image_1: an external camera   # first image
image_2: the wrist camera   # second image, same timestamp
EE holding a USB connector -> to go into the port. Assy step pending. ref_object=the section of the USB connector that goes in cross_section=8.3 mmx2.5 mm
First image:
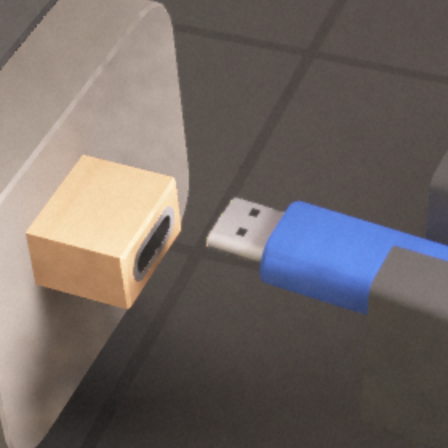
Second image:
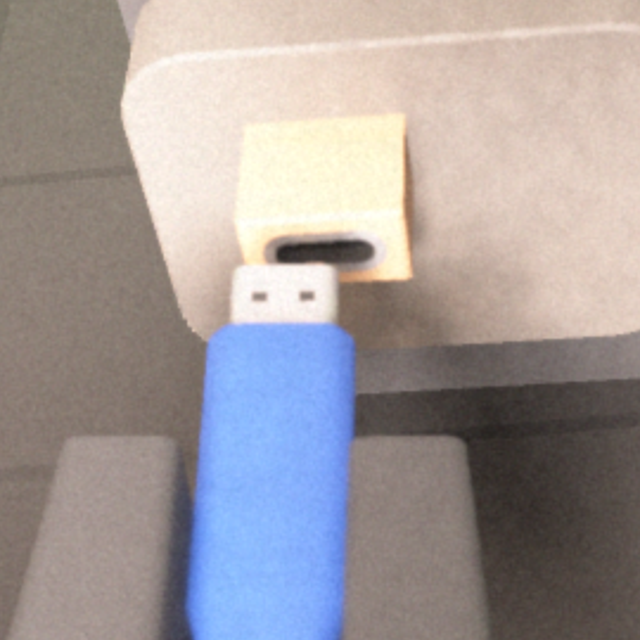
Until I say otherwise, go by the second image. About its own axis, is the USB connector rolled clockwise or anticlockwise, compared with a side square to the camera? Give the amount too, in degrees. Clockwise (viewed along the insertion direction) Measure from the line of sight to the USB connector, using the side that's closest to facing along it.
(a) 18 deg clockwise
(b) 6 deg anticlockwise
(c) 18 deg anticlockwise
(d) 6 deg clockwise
b
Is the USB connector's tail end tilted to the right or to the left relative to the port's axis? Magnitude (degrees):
1 deg right
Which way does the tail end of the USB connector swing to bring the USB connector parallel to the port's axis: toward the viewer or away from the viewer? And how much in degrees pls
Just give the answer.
4 deg toward
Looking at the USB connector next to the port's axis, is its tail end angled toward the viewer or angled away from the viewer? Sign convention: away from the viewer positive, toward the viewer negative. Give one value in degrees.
4
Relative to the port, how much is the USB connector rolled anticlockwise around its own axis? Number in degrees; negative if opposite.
-5
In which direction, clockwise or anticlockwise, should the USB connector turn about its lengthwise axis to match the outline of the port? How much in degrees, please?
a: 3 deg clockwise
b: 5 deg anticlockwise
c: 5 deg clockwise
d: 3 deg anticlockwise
b
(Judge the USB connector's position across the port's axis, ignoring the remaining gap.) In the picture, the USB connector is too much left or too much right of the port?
Too much left
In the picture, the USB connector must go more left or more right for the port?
More right
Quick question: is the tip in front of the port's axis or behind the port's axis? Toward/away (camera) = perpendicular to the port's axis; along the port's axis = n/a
In front
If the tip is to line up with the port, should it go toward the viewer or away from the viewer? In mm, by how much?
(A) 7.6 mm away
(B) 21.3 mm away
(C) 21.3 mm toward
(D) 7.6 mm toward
A
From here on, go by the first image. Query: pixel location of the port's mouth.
(153, 243)
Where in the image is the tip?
(220, 222)
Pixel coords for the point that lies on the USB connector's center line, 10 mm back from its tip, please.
(302, 247)
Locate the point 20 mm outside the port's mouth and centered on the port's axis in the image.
(311, 284)
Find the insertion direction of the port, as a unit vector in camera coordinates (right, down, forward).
[-0.94, -0.22, 0.27]
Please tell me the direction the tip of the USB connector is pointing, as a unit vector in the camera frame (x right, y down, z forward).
[-0.94, -0.27, 0.21]
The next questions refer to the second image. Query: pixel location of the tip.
(286, 273)
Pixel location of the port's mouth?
(325, 252)
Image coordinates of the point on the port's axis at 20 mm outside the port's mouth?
(313, 435)
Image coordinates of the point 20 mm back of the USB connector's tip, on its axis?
(275, 490)
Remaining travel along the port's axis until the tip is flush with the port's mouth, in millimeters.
9.9 mm
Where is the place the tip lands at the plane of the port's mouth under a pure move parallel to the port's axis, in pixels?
(293, 186)
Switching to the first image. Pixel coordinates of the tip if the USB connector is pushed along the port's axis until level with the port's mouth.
(141, 202)
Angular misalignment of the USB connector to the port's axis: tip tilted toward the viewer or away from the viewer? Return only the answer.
Toward
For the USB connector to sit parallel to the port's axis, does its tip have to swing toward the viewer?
No
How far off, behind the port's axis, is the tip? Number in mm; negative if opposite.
-7.0
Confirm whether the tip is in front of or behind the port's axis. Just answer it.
In front
